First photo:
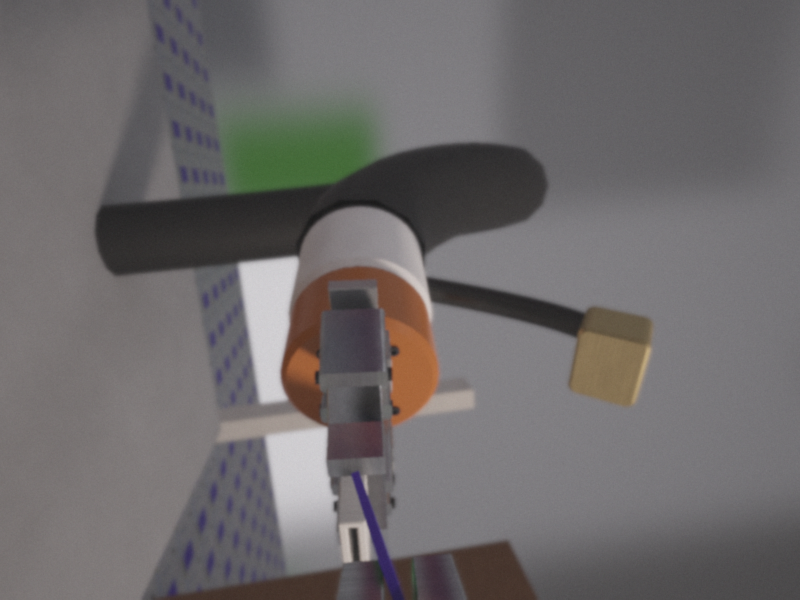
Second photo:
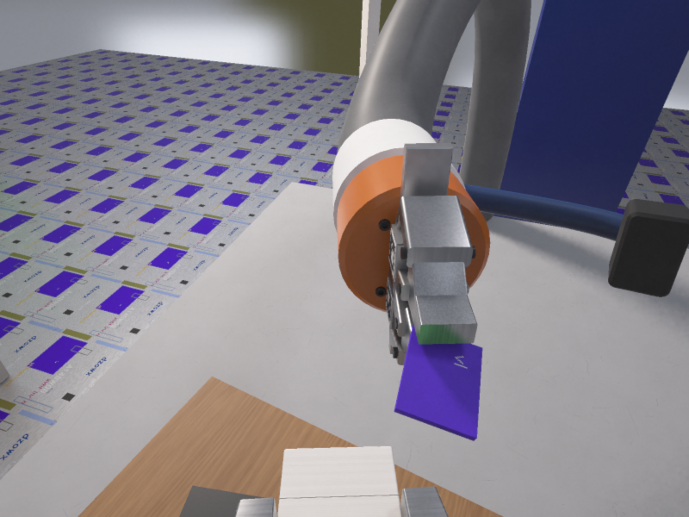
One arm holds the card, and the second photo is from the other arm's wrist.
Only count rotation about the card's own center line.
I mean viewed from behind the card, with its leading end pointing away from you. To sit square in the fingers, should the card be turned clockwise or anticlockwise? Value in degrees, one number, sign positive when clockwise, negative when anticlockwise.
14
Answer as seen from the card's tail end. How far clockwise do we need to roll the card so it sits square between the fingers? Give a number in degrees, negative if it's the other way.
14
